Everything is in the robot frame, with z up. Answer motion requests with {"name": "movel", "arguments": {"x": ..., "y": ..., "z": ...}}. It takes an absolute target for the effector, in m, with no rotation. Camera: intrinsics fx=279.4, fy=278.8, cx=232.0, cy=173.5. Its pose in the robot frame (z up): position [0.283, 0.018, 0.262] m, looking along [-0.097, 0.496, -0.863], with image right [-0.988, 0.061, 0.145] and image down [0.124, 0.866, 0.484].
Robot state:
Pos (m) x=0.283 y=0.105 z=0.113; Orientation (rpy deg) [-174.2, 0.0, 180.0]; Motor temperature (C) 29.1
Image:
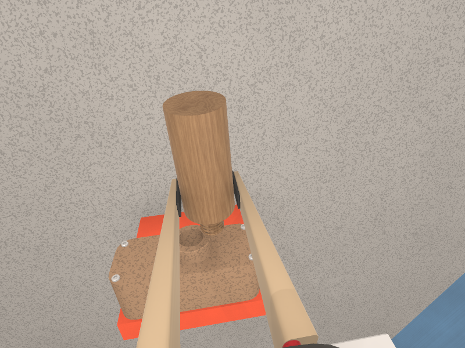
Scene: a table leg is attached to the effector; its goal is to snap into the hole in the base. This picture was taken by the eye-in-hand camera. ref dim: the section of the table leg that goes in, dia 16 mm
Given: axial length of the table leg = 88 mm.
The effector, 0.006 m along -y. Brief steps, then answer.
Now at x=0.283 y=0.105 z=0.113
Move by x=0.000 y=-0.006 z=0.000
x: 0.283 + 0.000 = 0.283
y: 0.105 - 0.006 = 0.099
z: 0.113 + 0.000 = 0.113
So: {"name": "movel", "arguments": {"x": 0.283, "y": 0.099, "z": 0.113}}
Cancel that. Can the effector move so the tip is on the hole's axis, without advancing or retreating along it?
{"name": "movel", "arguments": {"x": 0.298, "y": 0.105, "z": 0.114}}
